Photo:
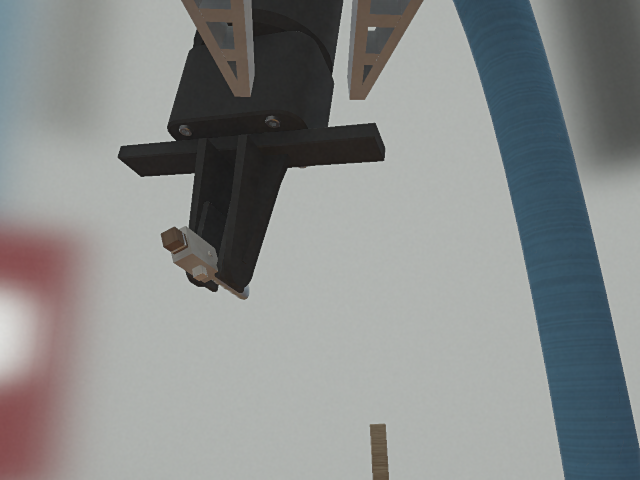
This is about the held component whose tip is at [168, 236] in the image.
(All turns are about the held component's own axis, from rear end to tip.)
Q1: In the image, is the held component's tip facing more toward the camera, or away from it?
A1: Toward

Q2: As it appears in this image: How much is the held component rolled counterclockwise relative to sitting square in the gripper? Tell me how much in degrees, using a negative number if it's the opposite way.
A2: 28

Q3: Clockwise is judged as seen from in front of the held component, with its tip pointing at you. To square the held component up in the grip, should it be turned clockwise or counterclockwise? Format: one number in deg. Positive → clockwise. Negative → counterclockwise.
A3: 28

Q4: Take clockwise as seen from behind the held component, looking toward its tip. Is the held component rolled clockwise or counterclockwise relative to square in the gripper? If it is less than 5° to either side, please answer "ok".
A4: Clockwise

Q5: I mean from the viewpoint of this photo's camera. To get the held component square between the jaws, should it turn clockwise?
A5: Yes
